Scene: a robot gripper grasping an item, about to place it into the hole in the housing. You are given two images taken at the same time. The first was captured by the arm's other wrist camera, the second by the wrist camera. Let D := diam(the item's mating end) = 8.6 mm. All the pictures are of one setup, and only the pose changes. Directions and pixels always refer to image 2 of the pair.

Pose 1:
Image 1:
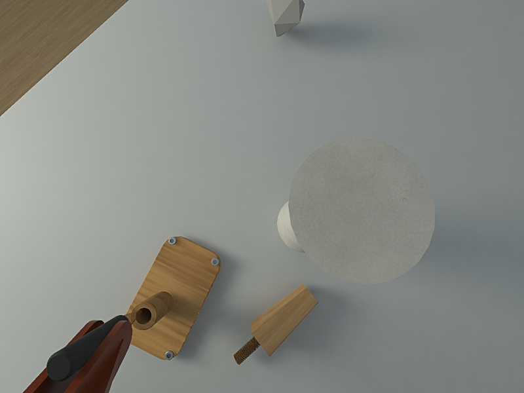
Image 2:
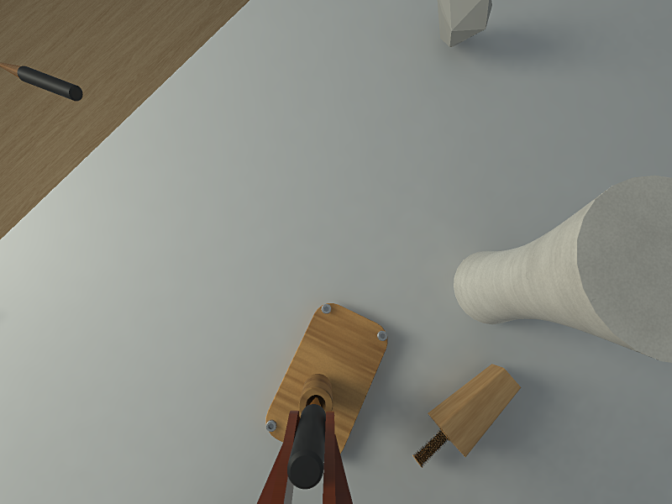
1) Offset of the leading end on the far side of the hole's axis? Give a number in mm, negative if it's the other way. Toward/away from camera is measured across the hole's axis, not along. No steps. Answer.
-4.2
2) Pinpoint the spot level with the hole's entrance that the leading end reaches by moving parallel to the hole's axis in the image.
(316, 396)

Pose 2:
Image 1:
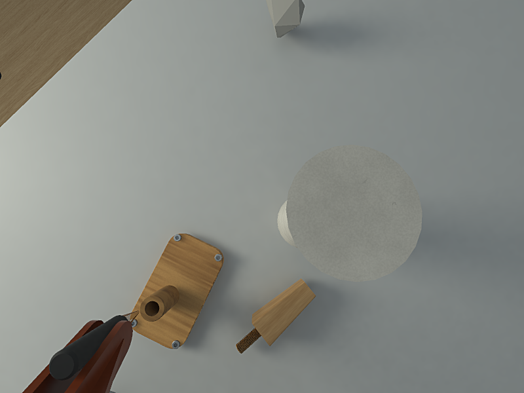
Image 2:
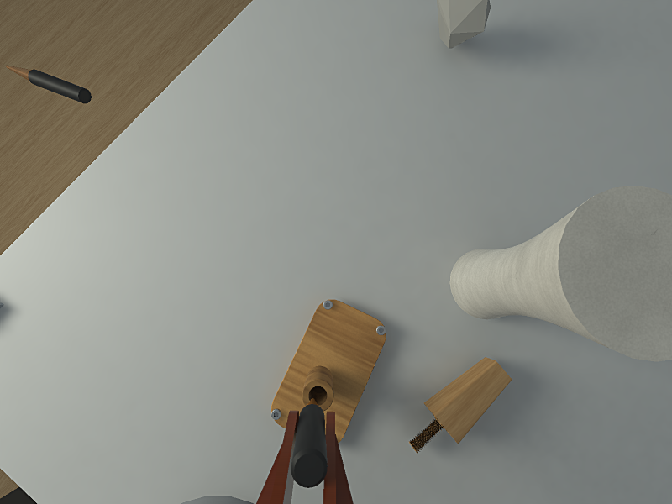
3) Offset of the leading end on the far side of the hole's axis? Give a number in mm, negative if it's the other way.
-2.6
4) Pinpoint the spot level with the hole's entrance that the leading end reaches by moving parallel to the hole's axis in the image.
(314, 390)
